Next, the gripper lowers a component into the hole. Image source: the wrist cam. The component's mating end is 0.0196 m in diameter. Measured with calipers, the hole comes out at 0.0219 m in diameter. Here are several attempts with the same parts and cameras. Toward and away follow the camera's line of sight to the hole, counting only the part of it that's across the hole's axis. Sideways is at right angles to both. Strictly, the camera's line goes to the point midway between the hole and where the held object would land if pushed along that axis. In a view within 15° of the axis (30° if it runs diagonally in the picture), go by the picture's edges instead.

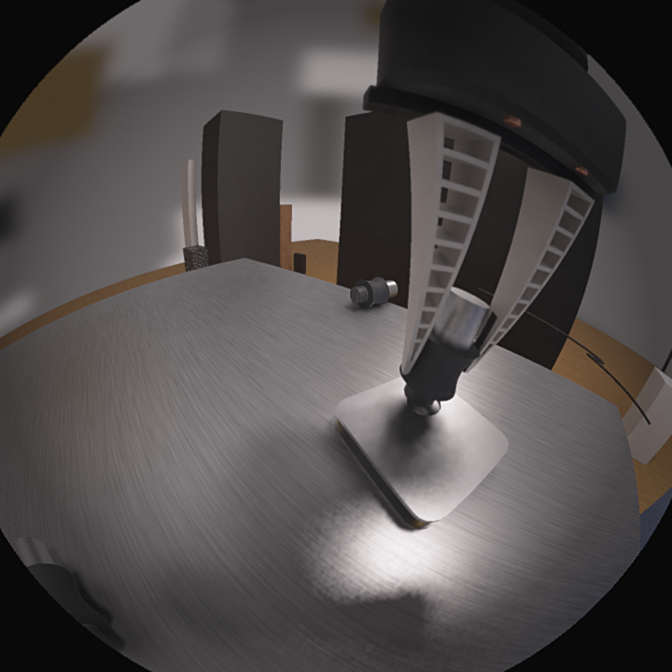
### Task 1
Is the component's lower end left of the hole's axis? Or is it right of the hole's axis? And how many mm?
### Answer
Left, 4.7 mm
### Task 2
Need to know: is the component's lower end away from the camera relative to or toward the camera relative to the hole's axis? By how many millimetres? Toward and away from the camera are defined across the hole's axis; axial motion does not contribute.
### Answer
Toward, 3.2 mm
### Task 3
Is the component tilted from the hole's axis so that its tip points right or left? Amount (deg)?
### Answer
Left, 8.7°
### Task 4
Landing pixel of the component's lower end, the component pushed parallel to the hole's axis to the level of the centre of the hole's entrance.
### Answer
[415, 402]
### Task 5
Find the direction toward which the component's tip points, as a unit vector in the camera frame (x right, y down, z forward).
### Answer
[-0.23, 0.85, 0.48]

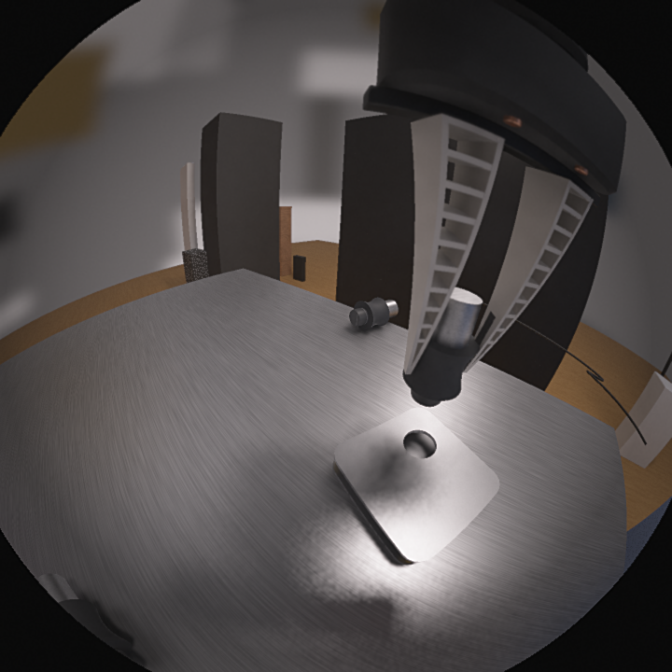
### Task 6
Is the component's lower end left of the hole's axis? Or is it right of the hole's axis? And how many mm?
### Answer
Left, 9.5 mm
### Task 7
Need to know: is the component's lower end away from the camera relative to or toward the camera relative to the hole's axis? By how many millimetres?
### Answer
Away, 12.1 mm
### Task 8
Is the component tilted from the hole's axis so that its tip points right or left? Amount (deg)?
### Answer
Left, 0.3°
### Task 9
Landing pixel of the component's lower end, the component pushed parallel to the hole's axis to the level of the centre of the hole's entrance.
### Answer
[413, 424]
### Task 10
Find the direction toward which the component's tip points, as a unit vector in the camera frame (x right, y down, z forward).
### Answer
[-0.06, 0.87, 0.49]

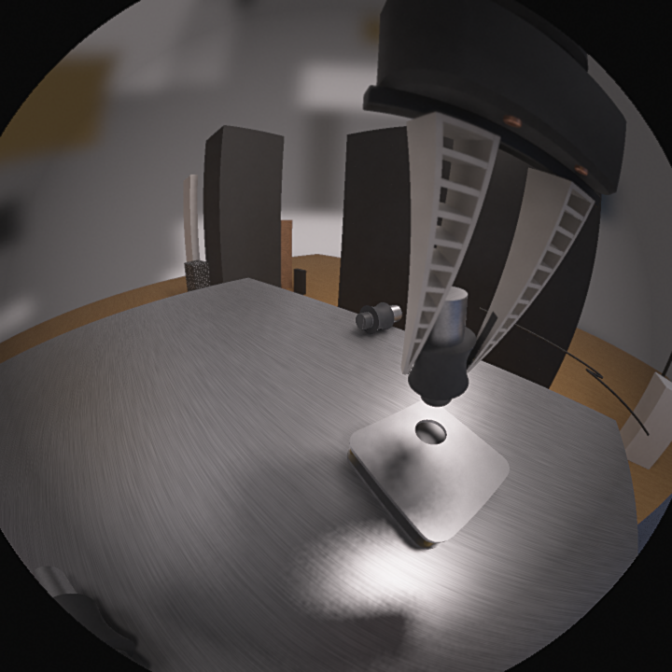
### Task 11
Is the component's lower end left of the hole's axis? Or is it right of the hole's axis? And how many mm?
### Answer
Left, 5.8 mm
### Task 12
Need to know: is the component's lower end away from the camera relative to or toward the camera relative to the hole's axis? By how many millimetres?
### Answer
Away, 2.7 mm
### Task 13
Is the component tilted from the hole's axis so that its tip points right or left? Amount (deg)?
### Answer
Right, 10.1°
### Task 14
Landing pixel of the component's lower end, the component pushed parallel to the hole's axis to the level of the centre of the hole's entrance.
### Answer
[424, 425]
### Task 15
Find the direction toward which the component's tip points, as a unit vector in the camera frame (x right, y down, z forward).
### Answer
[0.16, 0.89, 0.42]

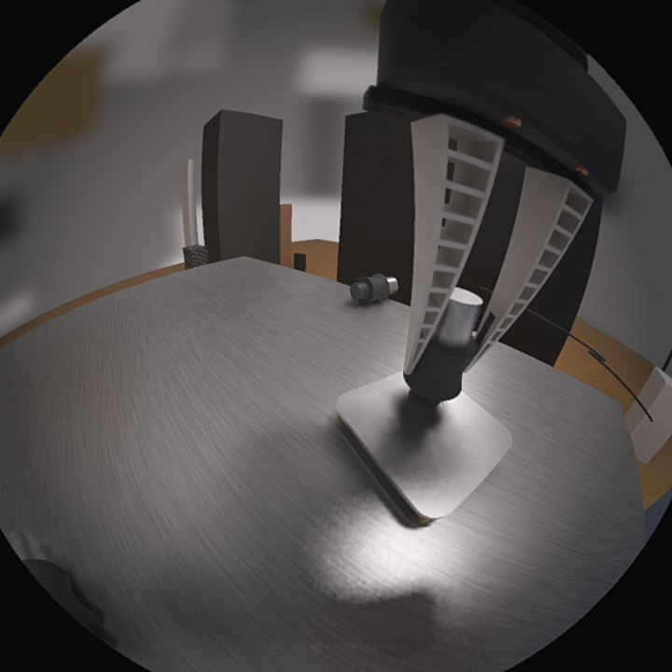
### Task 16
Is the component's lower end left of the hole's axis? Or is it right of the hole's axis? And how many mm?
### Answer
0.0 mm
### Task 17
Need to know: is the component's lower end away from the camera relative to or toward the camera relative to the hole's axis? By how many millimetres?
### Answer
0.0 mm
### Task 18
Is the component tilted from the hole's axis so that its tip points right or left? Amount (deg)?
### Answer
0.0°
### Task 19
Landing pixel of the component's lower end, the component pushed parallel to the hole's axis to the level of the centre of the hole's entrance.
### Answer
[426, 396]
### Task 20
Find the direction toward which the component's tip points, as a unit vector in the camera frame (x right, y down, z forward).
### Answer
[-0.04, 0.87, 0.50]

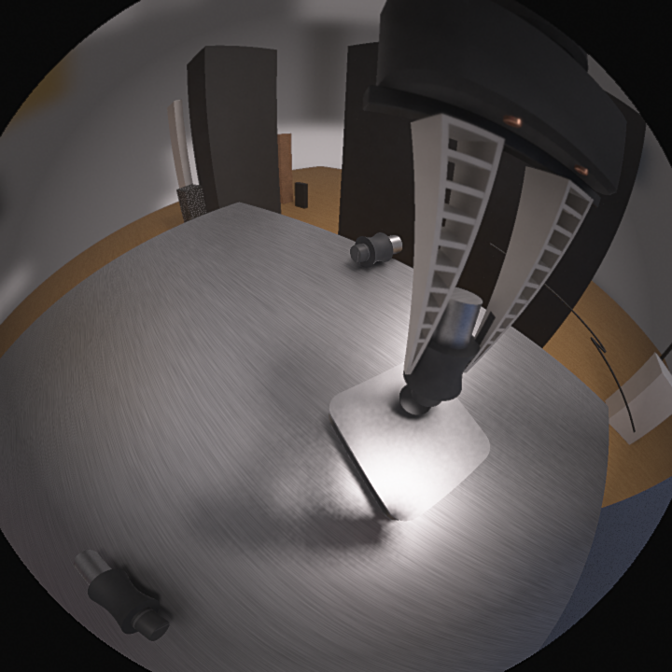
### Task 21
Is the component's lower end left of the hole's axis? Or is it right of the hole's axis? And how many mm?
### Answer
Right, 3.9 mm
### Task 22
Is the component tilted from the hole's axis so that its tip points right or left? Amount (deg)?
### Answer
Right, 11.9°
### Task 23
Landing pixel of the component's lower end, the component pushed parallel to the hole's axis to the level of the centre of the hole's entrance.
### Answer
[422, 401]
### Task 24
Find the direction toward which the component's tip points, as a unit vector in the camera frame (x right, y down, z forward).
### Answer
[-0.04, 0.87, 0.50]

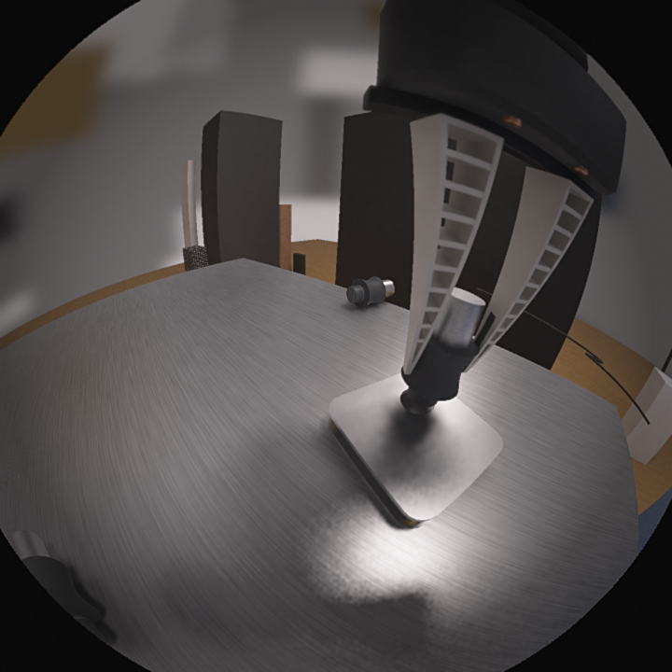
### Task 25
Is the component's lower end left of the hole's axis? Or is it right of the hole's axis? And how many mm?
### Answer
Right, 1.6 mm
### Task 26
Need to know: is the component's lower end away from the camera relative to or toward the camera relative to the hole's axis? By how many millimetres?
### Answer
Toward, 0.8 mm
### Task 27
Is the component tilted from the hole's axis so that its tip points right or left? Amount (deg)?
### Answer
Left, 3.9°
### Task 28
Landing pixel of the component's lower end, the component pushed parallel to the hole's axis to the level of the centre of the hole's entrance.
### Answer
[419, 402]
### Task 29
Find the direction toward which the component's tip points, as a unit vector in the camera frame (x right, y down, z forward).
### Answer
[-0.13, 0.87, 0.48]

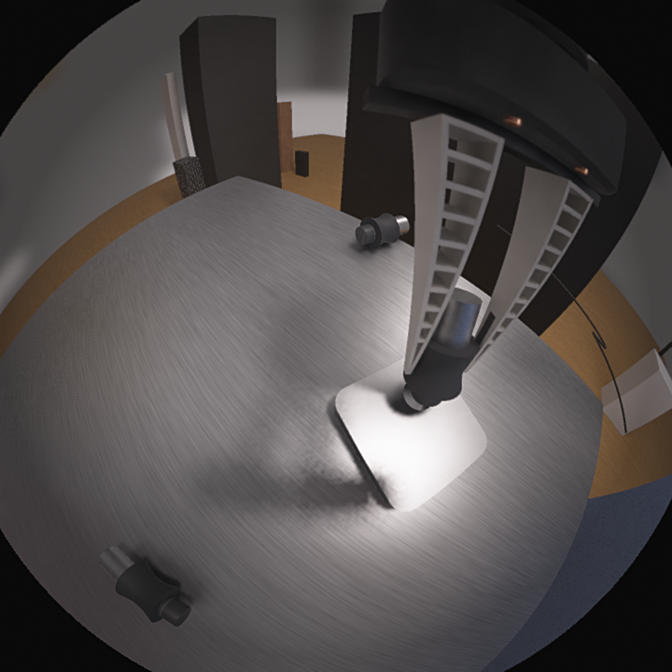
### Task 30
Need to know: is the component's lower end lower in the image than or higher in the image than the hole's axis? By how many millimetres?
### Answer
Lower, 4.8 mm
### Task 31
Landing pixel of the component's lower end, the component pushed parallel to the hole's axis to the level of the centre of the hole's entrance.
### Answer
[420, 400]
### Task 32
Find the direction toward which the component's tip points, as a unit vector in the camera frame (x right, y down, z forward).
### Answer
[-0.04, 0.87, 0.50]

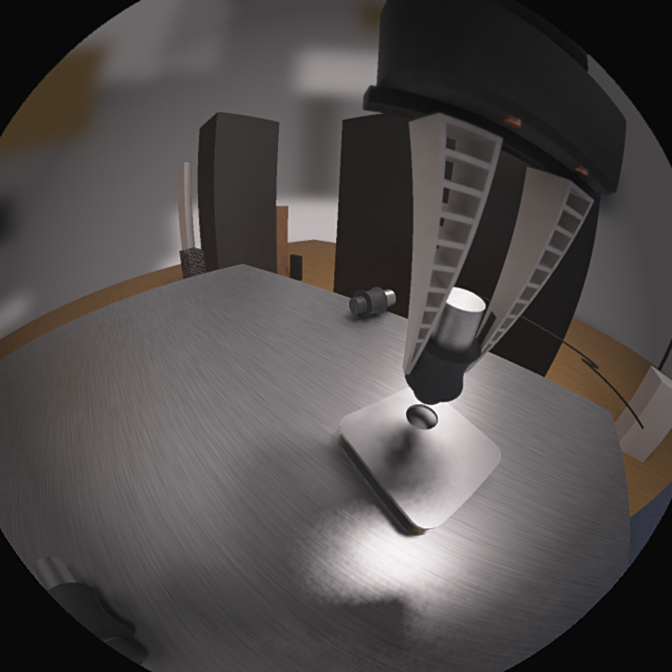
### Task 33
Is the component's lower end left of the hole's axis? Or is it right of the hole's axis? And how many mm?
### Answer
Left, 2.3 mm
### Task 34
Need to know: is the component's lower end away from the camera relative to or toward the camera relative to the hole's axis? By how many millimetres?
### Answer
Away, 1.2 mm
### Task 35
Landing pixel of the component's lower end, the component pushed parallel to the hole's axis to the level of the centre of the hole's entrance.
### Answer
[419, 413]
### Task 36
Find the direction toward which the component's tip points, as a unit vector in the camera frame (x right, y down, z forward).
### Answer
[0.00, 0.81, 0.58]
